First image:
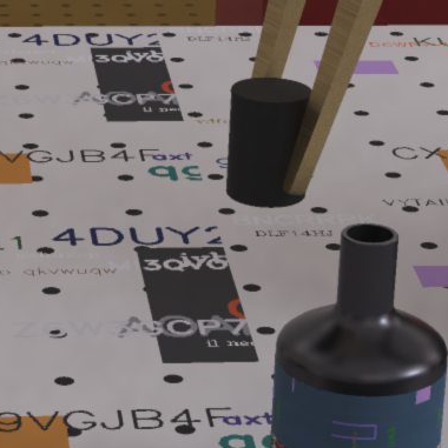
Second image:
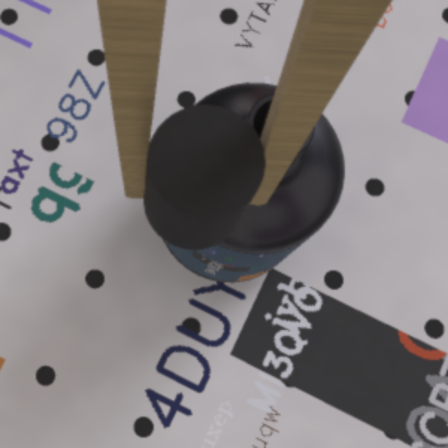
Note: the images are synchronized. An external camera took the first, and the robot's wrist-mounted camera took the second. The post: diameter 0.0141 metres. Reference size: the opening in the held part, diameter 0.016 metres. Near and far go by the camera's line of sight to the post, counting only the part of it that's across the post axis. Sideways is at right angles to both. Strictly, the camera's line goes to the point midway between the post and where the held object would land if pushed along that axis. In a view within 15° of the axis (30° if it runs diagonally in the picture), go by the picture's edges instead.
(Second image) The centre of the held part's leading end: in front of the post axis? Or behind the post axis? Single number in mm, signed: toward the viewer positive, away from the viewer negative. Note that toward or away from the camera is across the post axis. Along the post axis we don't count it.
+25.1

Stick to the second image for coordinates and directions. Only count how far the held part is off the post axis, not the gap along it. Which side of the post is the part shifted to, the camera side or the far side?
The camera side, 25.1 mm.

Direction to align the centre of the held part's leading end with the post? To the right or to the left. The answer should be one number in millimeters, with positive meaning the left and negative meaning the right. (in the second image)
-8.3

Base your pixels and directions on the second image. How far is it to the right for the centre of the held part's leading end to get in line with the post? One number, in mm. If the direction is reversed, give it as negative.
+8.3

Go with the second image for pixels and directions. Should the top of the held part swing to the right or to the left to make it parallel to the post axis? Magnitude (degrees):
right, 1.4°
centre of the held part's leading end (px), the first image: (265,194)
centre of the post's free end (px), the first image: (369,233)
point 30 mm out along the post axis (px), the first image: (378,118)
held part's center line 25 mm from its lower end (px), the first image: (271,97)
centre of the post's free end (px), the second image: (281,124)
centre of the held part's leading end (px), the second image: (193,201)
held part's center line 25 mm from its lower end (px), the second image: (204,163)
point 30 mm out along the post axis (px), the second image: (314,69)
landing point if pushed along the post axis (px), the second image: (190,209)
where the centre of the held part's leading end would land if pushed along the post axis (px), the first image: (264,220)

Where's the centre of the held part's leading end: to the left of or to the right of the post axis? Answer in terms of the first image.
left

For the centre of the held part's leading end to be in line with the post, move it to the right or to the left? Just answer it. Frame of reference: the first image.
right

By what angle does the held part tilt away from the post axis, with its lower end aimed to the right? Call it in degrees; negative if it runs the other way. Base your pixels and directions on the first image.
-0.4

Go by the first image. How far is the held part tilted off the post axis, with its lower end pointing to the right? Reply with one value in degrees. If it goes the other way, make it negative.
-0.4
